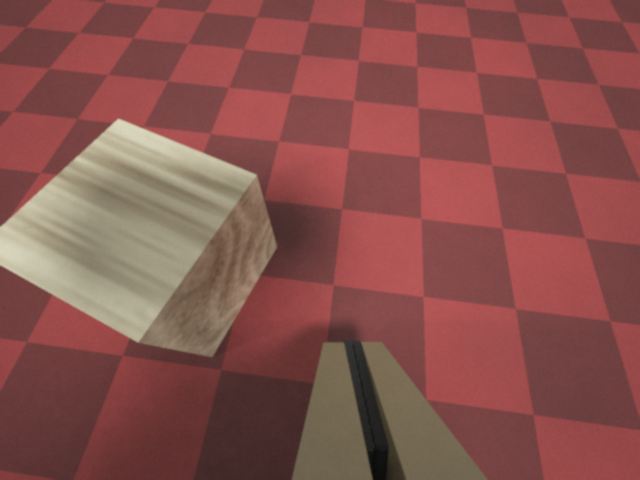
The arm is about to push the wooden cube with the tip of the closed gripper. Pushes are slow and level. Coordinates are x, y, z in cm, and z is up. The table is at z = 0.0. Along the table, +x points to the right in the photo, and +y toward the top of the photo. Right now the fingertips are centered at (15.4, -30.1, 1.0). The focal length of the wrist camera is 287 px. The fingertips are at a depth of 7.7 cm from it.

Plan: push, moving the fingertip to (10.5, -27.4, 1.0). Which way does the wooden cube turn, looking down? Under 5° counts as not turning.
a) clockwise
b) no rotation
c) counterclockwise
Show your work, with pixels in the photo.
The push goes from (351, 357) to (188, 264).
In the photo, it goes mostly left.
The center of mass is at (169, 248). Projected to the push's height, it's at (184, 261).
The push's line passes through the center of mass.
Pushing left, through the center of mass, slides it with almost no turn.
Answer: b
